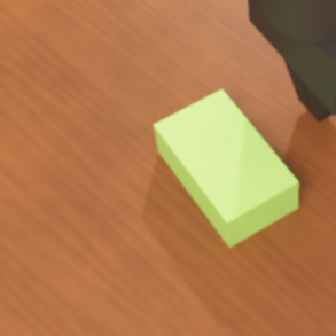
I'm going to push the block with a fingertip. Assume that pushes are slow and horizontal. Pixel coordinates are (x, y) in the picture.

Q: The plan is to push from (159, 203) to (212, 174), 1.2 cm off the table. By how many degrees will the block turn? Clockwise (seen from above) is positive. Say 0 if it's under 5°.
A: 0

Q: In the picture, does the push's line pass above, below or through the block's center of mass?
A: Through it

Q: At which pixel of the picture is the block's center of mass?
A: (225, 166)

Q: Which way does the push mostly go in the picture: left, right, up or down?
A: right
